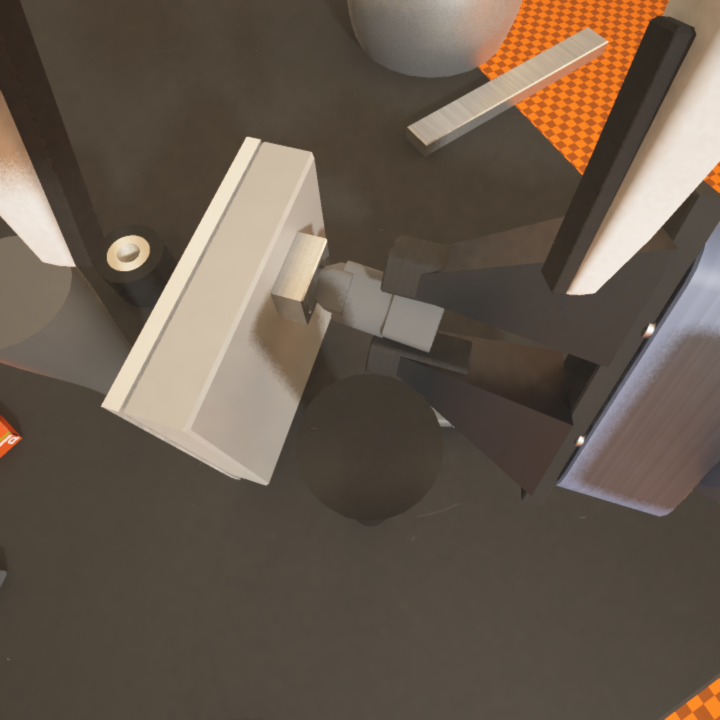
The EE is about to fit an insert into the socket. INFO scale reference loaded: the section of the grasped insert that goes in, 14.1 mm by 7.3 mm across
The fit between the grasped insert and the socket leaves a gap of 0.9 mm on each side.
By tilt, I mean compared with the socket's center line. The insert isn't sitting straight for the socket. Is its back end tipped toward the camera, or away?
Toward
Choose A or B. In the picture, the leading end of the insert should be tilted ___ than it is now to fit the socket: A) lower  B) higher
A
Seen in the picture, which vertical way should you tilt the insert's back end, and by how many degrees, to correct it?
Up, 4°
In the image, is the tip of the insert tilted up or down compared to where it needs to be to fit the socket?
up
